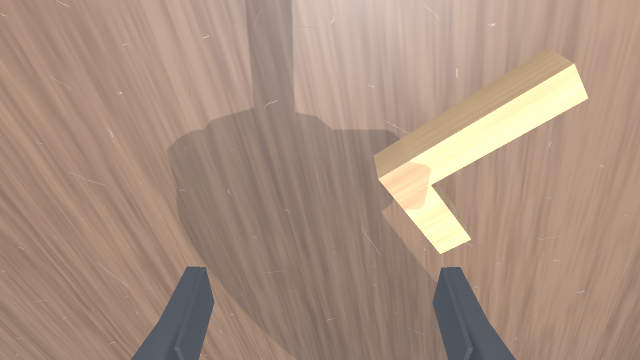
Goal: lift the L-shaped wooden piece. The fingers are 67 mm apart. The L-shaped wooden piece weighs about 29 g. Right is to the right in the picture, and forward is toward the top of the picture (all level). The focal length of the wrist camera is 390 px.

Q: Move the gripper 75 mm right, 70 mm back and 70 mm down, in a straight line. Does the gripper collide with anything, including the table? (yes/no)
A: no

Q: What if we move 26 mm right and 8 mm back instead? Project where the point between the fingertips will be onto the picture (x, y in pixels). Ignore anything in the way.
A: [408, 303]

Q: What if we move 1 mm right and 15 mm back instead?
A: [326, 316]

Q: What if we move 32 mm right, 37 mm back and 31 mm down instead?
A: [400, 285]

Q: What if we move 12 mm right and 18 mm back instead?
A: [359, 322]

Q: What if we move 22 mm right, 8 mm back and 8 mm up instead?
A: [398, 326]

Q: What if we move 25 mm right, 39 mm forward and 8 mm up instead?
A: [437, 197]
